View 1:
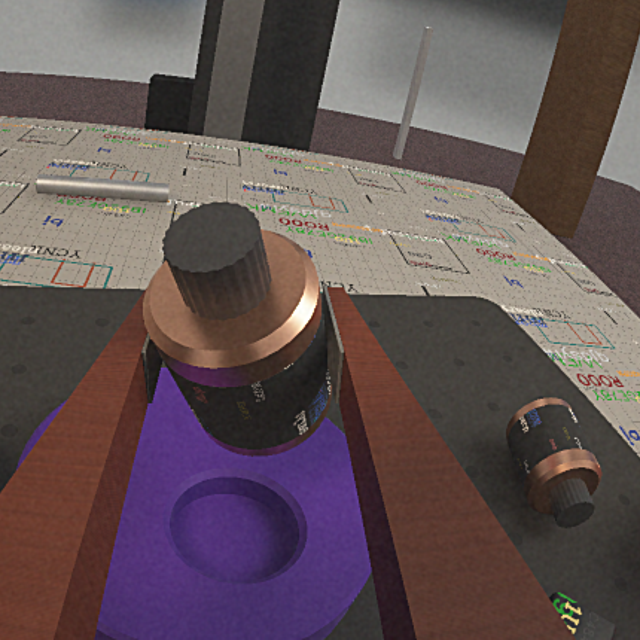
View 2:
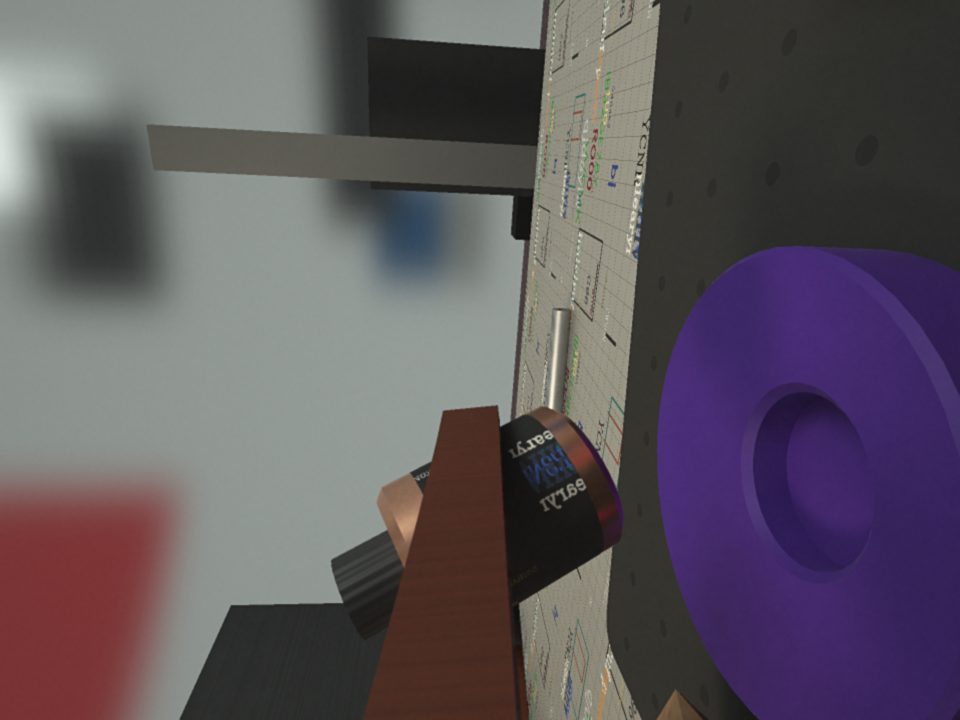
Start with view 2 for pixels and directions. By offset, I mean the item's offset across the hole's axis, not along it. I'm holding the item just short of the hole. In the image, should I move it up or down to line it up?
down

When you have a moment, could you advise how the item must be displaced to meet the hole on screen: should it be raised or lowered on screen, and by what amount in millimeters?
Lowered, 1.9 mm

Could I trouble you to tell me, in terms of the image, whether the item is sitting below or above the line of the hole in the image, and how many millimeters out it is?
Above, 1.9 mm

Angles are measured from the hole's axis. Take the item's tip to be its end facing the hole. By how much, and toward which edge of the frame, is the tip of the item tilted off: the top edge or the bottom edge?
27.0° toward the top edge

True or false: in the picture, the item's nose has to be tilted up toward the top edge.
False

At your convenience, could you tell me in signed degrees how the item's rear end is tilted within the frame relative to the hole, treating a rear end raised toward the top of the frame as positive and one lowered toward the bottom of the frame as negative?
-27.0°

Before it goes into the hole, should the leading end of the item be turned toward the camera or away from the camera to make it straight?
toward

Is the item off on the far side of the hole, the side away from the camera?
Yes

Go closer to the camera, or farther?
Closer.

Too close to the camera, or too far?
Too far.
